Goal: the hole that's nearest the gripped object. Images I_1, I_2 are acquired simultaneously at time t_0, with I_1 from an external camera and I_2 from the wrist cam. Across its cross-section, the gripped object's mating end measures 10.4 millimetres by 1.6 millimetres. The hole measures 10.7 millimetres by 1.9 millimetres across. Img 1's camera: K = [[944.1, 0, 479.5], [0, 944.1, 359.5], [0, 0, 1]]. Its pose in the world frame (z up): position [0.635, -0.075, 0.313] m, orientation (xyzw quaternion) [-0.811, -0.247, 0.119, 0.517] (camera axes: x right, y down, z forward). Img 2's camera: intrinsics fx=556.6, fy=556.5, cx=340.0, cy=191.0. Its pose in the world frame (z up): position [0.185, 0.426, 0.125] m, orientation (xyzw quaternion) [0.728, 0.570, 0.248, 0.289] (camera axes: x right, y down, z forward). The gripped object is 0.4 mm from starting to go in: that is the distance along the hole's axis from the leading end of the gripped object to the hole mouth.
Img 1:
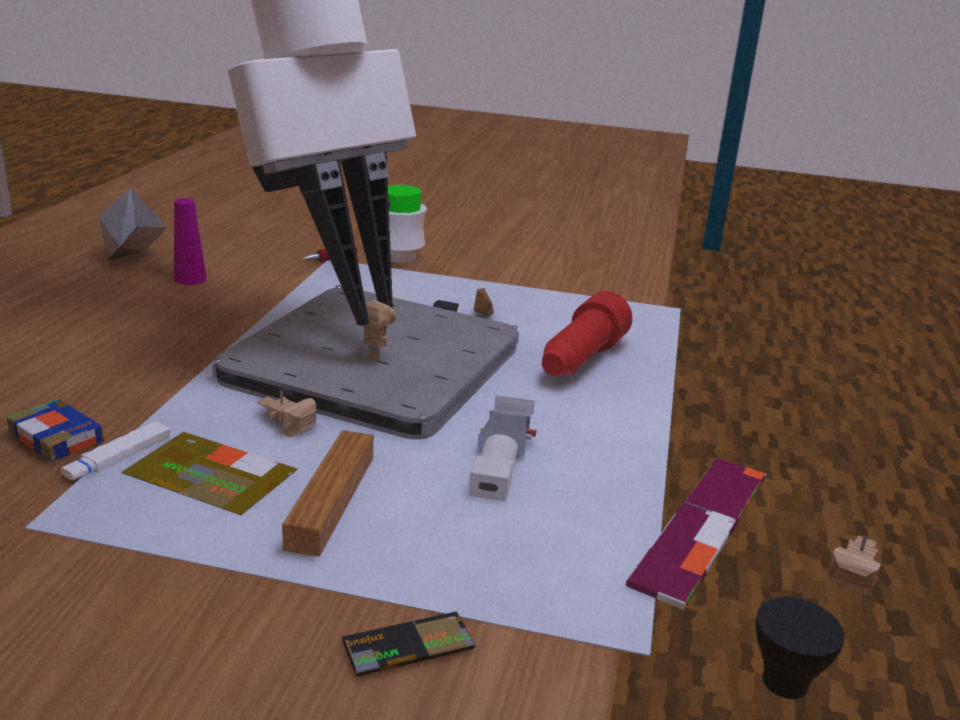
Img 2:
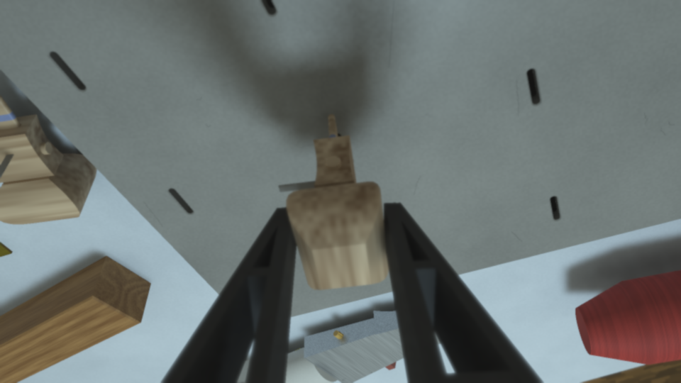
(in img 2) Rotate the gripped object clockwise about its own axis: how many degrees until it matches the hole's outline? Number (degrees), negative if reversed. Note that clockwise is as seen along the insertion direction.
-15

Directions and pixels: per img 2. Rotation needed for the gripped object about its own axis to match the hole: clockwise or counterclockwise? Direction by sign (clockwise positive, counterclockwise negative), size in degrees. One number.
-15

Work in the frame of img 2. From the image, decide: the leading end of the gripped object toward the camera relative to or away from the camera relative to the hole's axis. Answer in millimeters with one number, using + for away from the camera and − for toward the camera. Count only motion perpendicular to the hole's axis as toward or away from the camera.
-7

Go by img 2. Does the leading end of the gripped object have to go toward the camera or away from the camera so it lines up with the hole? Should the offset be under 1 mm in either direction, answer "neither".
Away

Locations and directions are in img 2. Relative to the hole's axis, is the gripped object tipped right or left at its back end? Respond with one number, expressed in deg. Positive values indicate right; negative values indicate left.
1

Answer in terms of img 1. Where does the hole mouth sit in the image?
[382, 362]

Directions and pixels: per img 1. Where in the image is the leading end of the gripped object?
[373, 359]

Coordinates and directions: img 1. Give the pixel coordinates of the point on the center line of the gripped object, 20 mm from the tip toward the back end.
[374, 334]

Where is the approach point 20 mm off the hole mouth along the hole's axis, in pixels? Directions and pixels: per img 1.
[383, 336]

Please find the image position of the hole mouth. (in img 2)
[343, 149]

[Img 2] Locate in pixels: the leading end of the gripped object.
[333, 130]

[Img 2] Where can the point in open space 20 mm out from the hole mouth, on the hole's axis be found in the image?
[346, 205]

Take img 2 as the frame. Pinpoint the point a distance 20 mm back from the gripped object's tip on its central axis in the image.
[337, 186]

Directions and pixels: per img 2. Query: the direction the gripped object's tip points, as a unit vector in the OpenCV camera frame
[-0.05, -0.71, 0.71]

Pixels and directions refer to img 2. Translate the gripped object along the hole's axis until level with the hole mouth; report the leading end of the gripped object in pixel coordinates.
[333, 129]

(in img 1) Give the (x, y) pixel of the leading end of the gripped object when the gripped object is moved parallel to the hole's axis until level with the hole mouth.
[373, 360]

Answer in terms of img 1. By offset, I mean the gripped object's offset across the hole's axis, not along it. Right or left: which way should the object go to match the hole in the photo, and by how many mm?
Right, 6 mm

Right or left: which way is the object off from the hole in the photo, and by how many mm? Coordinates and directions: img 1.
Left, 6 mm

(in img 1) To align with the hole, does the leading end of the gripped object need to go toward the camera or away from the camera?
Toward

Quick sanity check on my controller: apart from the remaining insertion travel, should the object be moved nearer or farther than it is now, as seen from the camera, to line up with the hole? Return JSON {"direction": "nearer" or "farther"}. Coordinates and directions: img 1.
{"direction": "nearer"}

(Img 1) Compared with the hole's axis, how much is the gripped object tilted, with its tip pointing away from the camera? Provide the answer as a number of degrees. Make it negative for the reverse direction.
0
